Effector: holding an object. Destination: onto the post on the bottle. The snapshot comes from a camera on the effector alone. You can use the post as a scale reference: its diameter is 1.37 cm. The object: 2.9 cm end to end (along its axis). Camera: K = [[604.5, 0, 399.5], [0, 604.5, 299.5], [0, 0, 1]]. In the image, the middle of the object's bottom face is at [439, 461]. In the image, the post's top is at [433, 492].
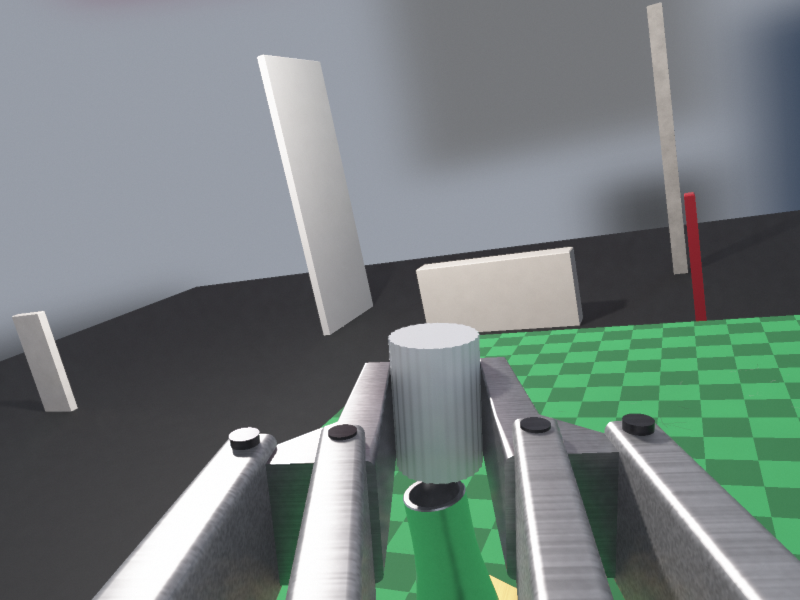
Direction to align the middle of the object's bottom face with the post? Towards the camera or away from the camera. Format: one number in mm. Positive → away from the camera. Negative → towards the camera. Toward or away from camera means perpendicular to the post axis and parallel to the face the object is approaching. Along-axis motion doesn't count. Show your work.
Bottom at [439, 461], post at [433, 492]
Gap along the axis ≈ 4.8 mm
Pushed straight on, it lands at [443, 480]
Its miss has a component of 8.9 px away from the camera
Scale that way ≈ 2.41 px/mm
Offset = 8.9 / 2.41 = 3.7 mm
So: -3.7

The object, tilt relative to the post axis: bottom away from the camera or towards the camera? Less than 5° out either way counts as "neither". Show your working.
If it were straight, the object would be seen about 62° from end-on
It's seen about 62° from end-on
Its top leans 62 - 62 = 0°
So: neither

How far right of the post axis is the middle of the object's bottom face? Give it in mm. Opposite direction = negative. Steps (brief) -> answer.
Bottom at [439, 461], post at [433, 492]
Gap along the axis ≈ 4.8 mm
Pushed straight on, it lands at [443, 480]
Its miss has a component of 11.8 px right
Scale that way ≈ 4.58 px/mm
Offset = 11.8 / 4.58 = 2.6 mm
So: 2.6

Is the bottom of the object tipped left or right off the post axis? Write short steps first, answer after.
Bottom at [439, 461]
20 mm back along its center line: [435, 375]
If it were straight, that would be at [422, 376]
The difference has a component of 13.2 px right
At about 4.71 px/mm, that's 13.2 / 4.71 = 2.8 mm
Its top leans asin(2.8 / 20) = 8° that way, so its bottom points left
So: left

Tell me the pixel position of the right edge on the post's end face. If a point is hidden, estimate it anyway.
[464, 485]

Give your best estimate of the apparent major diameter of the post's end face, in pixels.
63 px

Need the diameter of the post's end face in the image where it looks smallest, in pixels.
34 px

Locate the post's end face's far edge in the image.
[430, 476]

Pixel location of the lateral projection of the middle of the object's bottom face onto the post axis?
[429, 471]
